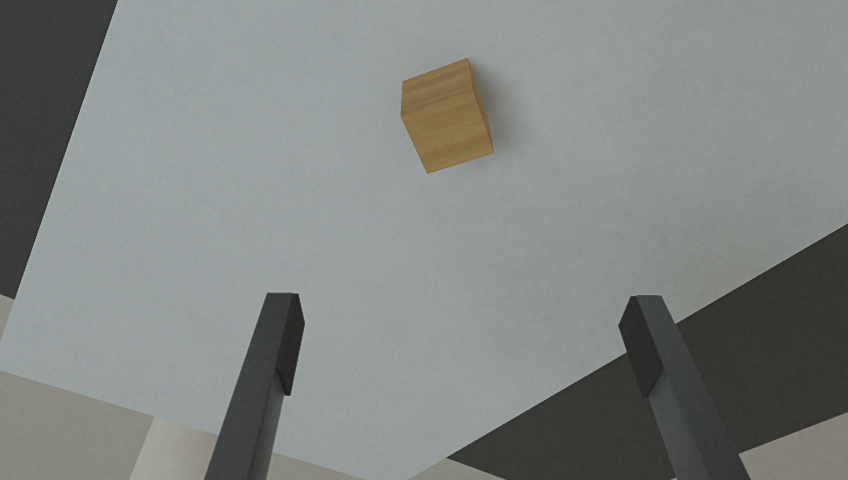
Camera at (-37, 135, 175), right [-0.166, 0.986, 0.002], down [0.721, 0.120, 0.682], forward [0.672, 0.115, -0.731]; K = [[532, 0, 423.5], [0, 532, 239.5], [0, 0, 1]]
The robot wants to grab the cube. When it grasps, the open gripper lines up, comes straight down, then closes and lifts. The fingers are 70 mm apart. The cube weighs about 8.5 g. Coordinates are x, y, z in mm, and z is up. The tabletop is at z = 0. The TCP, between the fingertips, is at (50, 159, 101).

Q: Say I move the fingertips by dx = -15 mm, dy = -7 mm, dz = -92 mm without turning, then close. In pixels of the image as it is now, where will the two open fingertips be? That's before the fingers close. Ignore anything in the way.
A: (328, 54) and (544, 57)

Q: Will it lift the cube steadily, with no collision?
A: No

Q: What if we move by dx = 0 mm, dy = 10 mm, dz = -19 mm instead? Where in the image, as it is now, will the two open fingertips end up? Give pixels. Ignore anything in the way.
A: (356, 253) and (641, 256)

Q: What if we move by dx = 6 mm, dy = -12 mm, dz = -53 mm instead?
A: (292, 177) and (529, 179)

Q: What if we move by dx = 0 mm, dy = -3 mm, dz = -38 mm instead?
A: (314, 197) and (574, 200)

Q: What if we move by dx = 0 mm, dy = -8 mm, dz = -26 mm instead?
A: (288, 224) and (566, 226)

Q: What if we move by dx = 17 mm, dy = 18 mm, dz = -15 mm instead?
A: (381, 311) and (646, 313)

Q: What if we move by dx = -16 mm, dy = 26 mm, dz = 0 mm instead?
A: (432, 272) and (775, 275)

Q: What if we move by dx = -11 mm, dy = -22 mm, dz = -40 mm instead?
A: (239, 148) and (514, 151)
